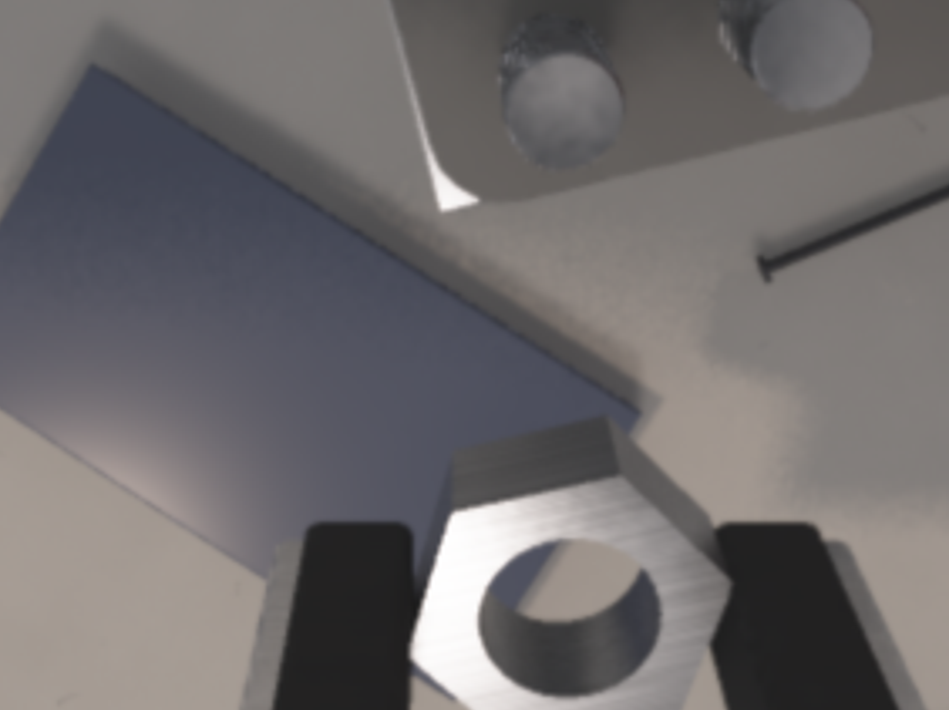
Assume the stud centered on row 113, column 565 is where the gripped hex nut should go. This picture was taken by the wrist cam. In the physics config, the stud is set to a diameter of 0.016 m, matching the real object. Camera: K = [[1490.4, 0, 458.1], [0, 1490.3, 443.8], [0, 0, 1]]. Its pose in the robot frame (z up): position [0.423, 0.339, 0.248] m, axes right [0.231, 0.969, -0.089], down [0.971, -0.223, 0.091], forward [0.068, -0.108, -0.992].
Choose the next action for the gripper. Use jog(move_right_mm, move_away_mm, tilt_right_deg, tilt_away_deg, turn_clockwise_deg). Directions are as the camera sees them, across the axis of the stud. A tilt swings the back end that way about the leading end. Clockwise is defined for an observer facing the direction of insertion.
jog(9.2, -26.4, 0, 2, 0)

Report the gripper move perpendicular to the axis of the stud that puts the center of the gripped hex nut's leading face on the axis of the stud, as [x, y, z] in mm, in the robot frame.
[-24.1, 10.5, 9.3]

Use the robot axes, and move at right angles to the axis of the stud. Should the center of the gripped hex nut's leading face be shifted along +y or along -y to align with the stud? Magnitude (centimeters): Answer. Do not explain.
+y, 1.1 cm

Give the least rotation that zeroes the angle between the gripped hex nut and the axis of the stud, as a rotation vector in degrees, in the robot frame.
[0, 2, 0]

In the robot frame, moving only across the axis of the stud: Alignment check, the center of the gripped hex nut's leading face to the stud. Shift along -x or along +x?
-x

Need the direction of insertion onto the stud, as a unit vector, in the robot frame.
[-0.36, 0.00, -0.93]
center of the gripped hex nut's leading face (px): (559, 548)
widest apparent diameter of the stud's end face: 115 px
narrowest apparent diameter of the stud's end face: 111 px
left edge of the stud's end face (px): (509, 124)
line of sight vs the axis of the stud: 14 deg
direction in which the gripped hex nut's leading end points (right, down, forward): [0.00, -0.41, 0.91]

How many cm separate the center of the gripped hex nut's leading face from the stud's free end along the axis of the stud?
Unclear when looking along the axis: probably 5.2 to 7.3 cm. A look from the side would help.
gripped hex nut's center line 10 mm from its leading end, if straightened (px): (566, 602)
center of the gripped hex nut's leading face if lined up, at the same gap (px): (611, 278)
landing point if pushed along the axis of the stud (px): (531, 316)
